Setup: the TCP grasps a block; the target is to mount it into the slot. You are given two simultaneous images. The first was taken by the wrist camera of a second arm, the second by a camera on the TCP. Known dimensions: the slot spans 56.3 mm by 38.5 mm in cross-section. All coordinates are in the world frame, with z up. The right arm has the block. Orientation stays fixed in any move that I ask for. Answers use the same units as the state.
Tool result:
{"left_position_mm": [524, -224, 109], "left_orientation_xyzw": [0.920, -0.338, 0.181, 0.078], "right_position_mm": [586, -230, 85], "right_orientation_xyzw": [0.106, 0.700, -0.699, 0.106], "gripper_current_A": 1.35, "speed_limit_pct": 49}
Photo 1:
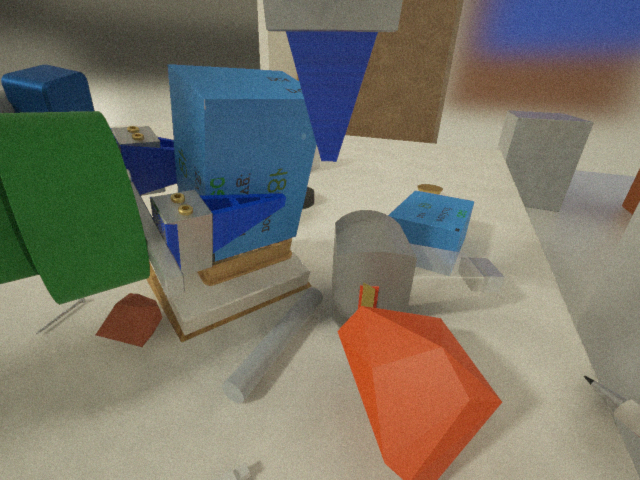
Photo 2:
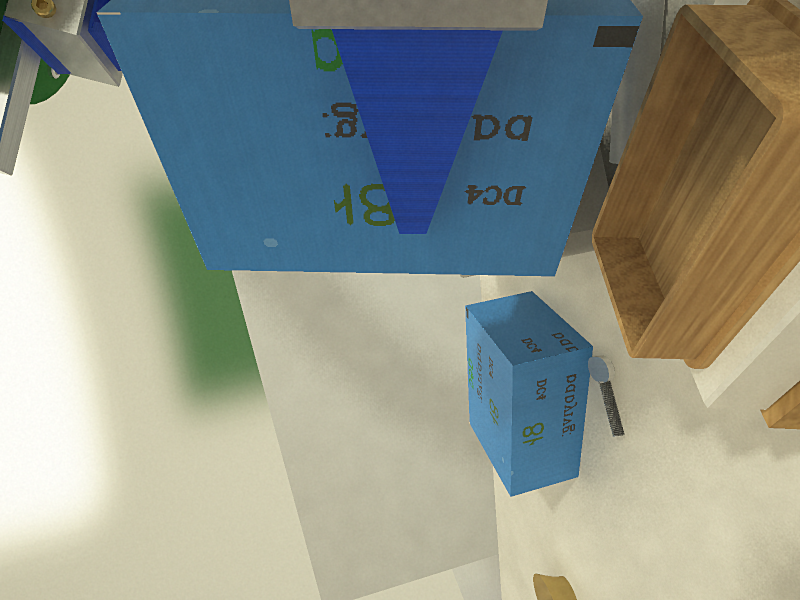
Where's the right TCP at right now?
[586, -230, 85]
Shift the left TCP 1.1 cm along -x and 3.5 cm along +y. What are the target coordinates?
[513, -189, 109]
